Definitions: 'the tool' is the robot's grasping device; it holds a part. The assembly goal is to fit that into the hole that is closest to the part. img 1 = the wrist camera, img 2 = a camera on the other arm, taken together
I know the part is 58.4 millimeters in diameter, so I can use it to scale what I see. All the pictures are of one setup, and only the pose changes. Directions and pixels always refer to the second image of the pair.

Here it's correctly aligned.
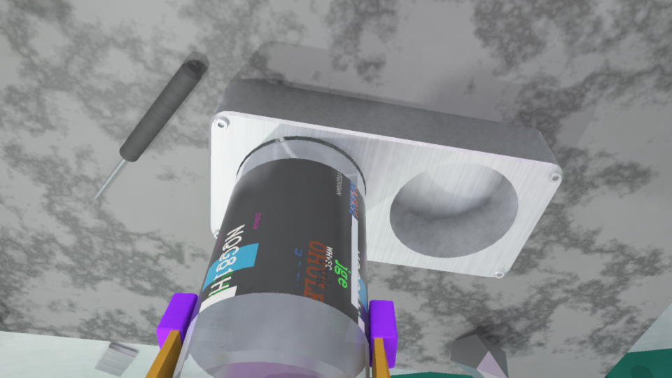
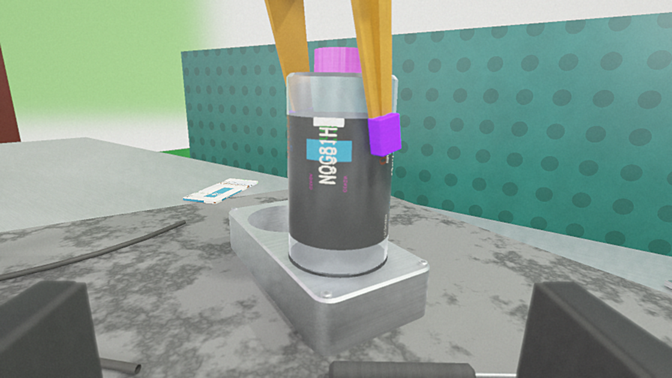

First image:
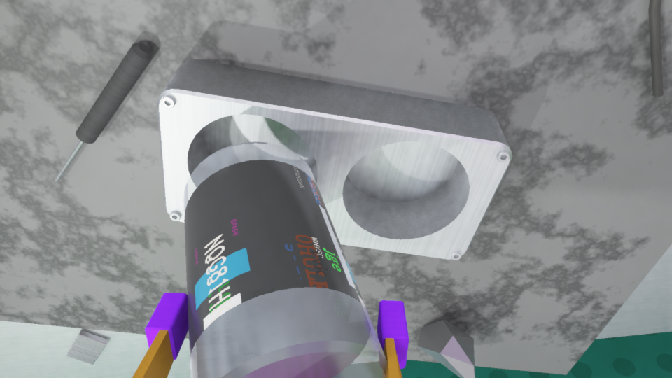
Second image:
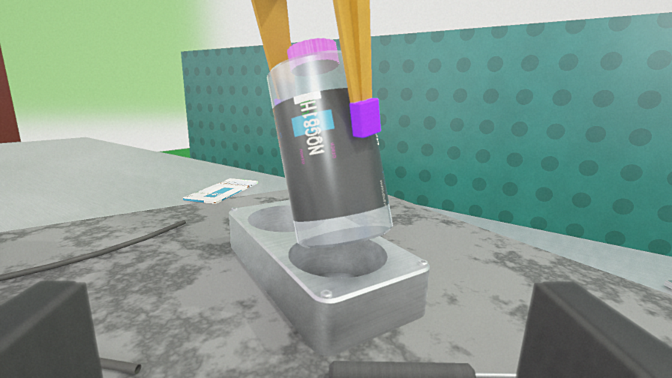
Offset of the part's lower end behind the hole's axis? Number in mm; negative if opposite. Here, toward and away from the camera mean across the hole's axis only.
+4
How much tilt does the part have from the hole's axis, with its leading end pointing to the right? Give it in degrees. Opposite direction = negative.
+12
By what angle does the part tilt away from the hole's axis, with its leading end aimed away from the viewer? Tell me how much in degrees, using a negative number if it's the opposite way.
-13
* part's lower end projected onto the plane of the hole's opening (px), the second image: (345, 250)

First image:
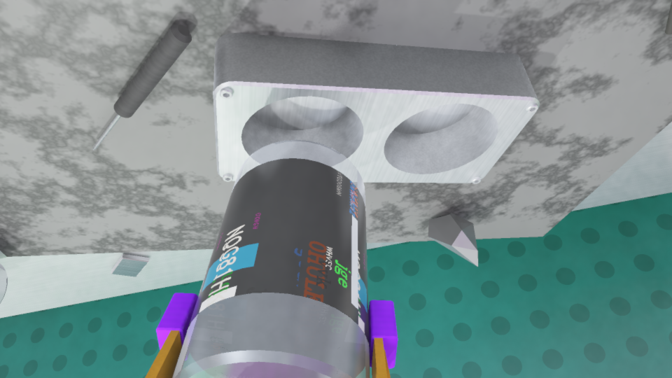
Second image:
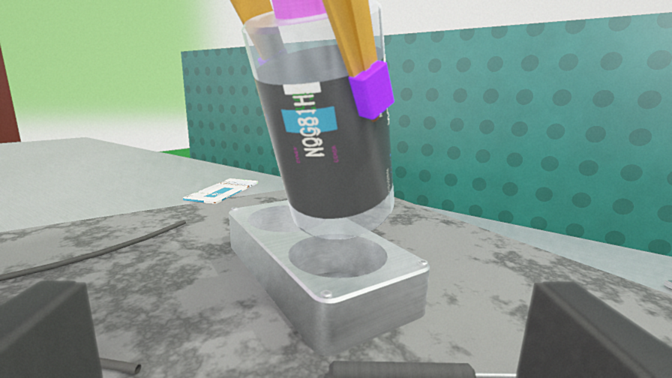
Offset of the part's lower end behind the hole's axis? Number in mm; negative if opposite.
-2
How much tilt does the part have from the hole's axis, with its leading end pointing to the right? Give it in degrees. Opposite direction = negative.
+9
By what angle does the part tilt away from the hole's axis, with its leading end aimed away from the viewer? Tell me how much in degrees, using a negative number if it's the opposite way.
+19
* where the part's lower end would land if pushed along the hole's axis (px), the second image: (341, 254)
